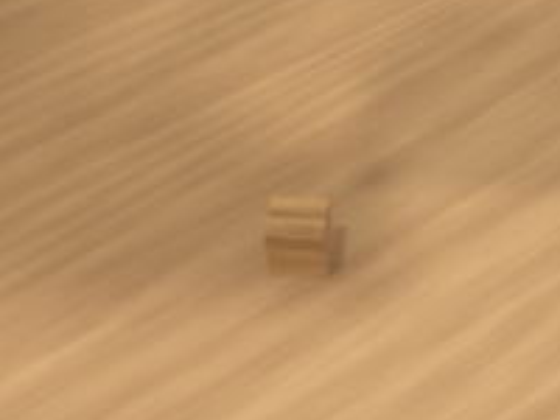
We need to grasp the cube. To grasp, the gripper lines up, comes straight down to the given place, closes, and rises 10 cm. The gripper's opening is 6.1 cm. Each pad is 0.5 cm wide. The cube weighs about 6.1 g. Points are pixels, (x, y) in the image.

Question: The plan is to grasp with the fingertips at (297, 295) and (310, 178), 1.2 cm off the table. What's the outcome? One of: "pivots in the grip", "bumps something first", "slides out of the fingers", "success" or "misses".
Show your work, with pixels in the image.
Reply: Way in: clear.
The fingers overlap it by 0.9 cm from their tips.
Width at the pads: 2.1 cm
Once gripped, the pads press on it head-on.
Weight: about 6.1 g
Center of mass: (299, 237), 0.2 cm horizontally from the middle of where it's gripped
The pads can hold that.
Answer: success
